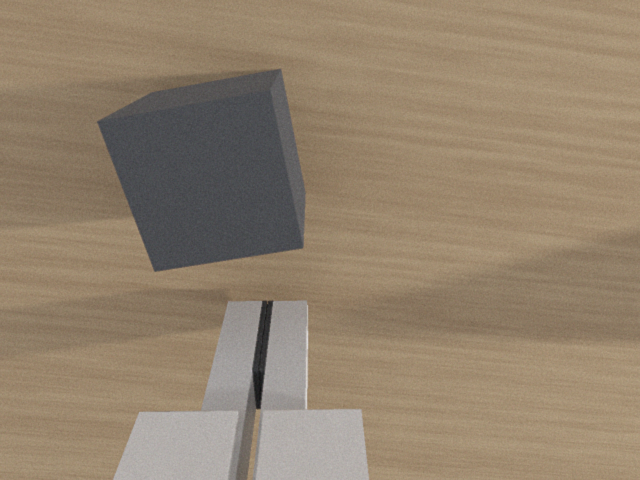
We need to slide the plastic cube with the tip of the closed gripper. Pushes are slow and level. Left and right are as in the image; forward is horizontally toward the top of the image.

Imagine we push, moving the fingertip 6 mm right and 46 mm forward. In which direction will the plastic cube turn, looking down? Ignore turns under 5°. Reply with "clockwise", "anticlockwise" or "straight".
anticlockwise

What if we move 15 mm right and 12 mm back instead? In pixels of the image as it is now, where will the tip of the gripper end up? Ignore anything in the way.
(324, 353)

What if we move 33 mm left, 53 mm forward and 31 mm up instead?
(38, 171)

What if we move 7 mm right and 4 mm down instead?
(293, 309)

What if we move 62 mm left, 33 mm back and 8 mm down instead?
(82, 389)
